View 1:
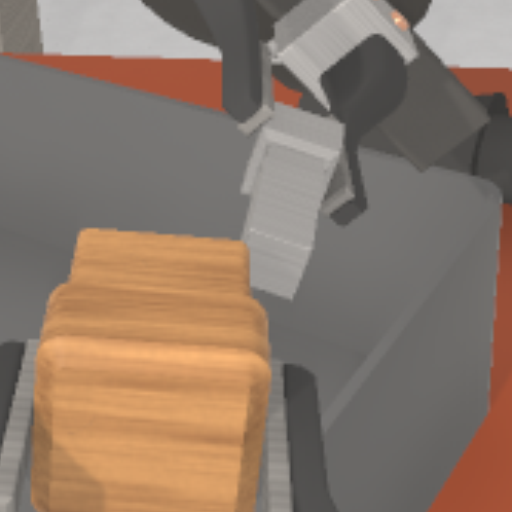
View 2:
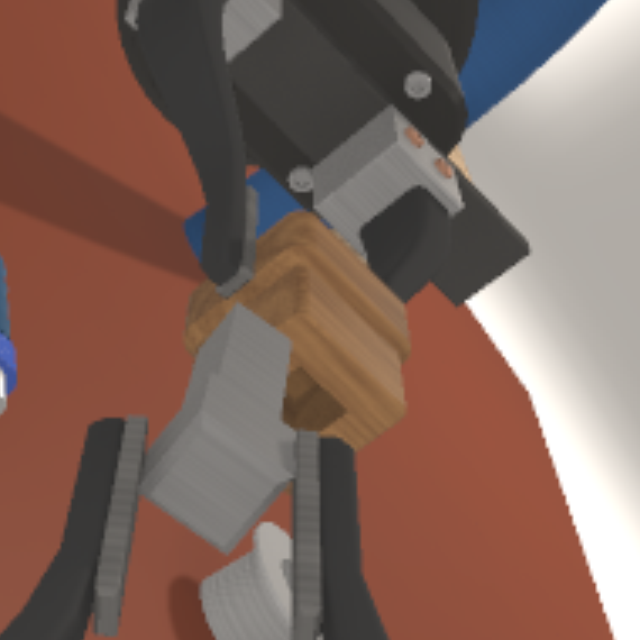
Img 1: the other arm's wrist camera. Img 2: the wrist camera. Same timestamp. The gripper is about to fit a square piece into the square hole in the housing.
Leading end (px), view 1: (271, 265)
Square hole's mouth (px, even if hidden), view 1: (158, 305)
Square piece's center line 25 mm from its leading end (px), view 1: (292, 158)
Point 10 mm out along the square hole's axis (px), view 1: (162, 257)
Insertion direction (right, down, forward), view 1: [-0.04, 0.40, -0.92]
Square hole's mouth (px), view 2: (297, 408)
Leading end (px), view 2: (245, 345)
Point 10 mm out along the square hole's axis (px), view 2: (297, 463)
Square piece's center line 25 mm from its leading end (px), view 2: (219, 462)
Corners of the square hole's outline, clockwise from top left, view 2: (246, 406), (299, 365), (348, 411), (294, 451)
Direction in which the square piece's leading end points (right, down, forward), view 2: [0.12, -0.26, 0.96]
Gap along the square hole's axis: 5 mm
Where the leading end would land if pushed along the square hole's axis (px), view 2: (246, 322)
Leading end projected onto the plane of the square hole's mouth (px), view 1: (272, 288)
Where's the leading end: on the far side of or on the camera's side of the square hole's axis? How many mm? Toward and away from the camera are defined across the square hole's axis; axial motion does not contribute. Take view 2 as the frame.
Camera's side, 11 mm
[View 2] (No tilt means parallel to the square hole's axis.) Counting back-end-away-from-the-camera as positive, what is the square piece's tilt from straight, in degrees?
-7.6 degrees
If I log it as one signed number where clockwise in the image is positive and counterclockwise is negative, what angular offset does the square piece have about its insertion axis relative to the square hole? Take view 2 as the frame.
-11.5°
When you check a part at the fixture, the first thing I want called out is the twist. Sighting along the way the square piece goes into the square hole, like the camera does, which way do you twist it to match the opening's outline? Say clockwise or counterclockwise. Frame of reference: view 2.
clockwise
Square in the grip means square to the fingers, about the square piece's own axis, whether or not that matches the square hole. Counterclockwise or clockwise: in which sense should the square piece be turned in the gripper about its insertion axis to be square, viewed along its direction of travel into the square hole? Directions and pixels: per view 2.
Counterclockwise
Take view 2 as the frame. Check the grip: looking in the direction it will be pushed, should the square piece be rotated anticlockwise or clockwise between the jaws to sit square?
It should be rotated anticlockwise between the jaws.
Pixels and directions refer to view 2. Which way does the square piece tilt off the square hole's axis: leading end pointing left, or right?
Right
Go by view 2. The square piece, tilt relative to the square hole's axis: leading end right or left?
Right
